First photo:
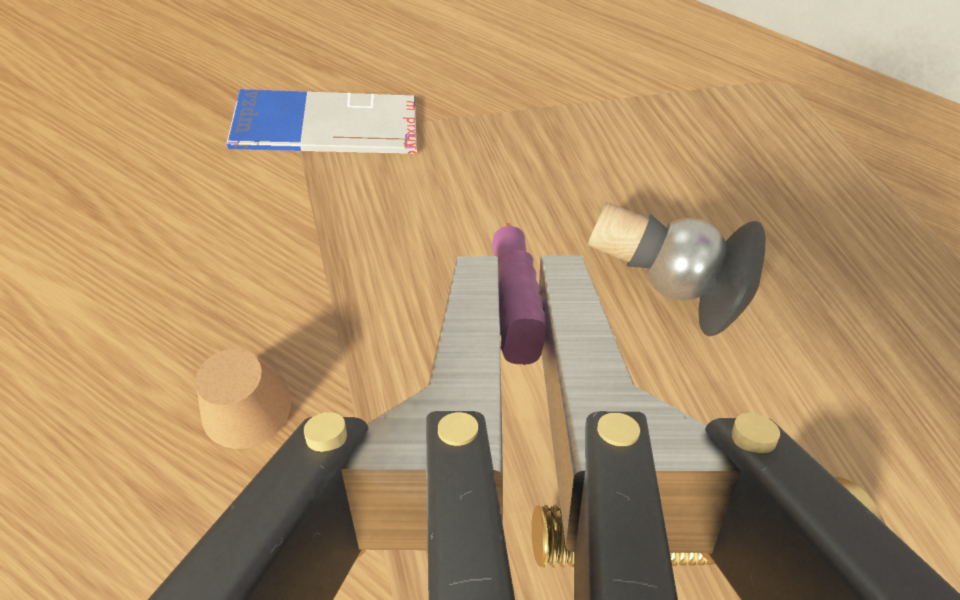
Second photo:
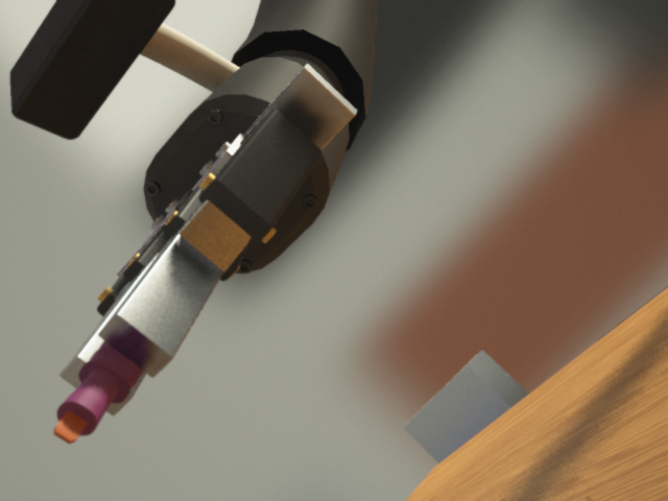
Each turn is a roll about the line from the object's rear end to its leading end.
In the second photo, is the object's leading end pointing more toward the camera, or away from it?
toward
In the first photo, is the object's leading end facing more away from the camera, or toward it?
away
